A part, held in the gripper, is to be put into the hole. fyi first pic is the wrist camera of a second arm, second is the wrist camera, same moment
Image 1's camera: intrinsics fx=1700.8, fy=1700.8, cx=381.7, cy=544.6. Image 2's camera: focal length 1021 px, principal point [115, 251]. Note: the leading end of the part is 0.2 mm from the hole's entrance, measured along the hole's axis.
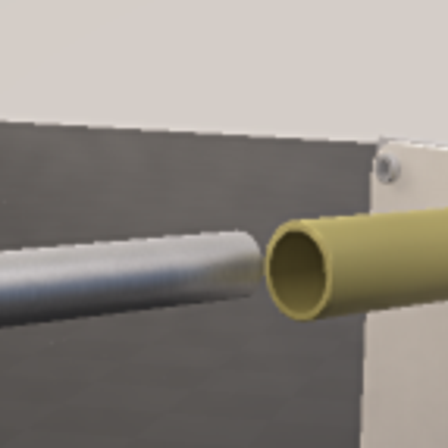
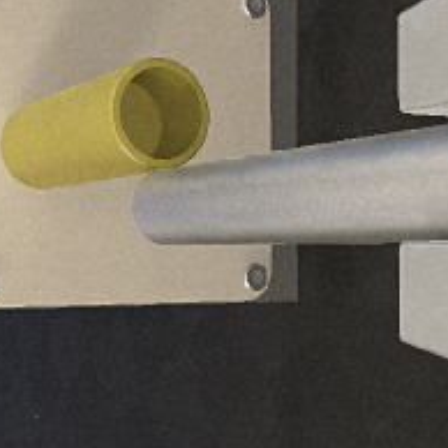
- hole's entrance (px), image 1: [297, 271]
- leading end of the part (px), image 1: [240, 264]
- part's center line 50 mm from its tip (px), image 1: [20, 288]
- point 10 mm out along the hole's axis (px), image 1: [257, 276]
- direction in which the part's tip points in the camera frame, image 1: [0.69, -0.19, 0.70]
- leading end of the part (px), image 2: [166, 207]
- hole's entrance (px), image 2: [161, 113]
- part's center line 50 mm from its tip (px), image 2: [363, 190]
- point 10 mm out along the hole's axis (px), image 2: [191, 105]
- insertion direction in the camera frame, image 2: [-0.43, 0.00, 0.90]
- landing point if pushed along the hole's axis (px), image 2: [165, 207]
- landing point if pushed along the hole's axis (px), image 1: [241, 264]
